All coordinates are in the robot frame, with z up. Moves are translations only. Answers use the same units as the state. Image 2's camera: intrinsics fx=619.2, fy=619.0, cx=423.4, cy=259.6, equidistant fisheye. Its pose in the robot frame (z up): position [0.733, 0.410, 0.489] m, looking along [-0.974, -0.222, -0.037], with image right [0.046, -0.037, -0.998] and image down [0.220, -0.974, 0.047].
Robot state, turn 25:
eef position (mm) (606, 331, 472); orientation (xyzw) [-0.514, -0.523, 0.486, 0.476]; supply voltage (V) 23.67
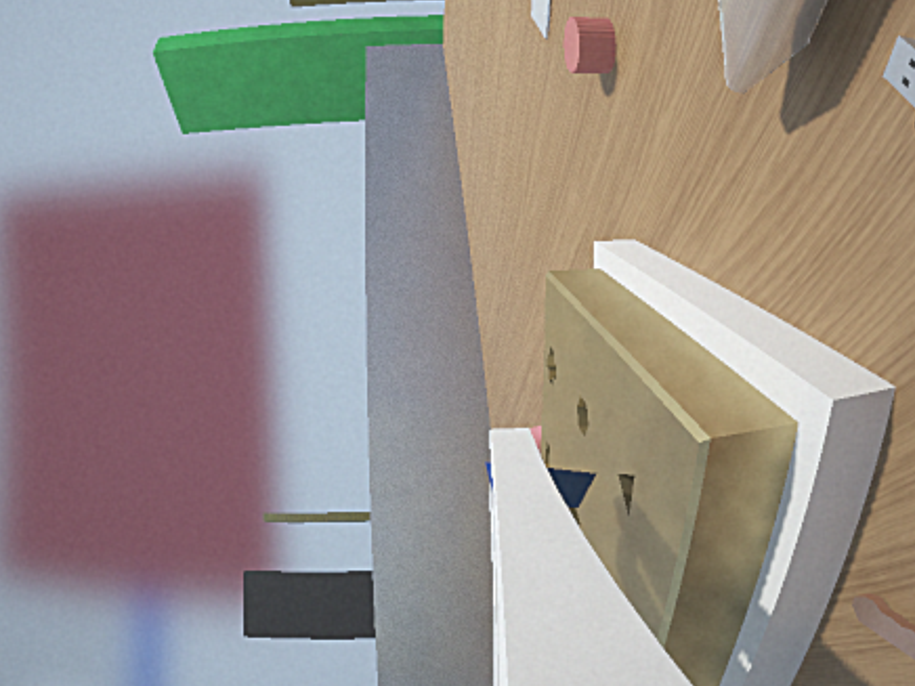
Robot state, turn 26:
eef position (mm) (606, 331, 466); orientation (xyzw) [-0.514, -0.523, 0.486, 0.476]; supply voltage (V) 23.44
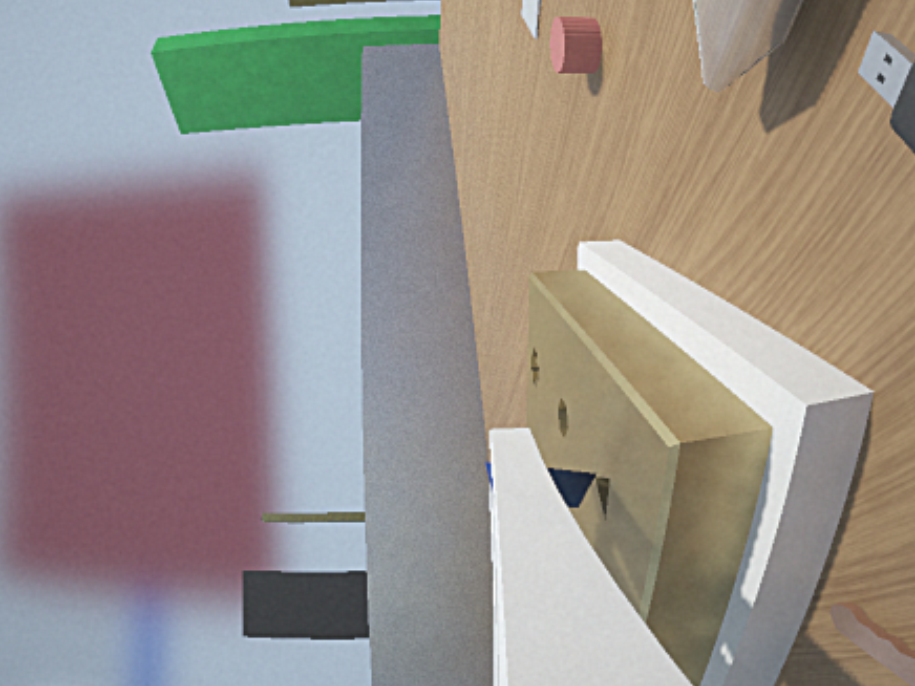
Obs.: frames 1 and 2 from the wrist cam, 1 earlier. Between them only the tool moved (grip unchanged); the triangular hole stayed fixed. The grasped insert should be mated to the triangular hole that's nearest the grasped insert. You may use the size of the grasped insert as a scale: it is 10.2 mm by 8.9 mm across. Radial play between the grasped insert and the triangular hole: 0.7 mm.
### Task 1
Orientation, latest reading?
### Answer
[-0.514, -0.523, 0.486, 0.476]
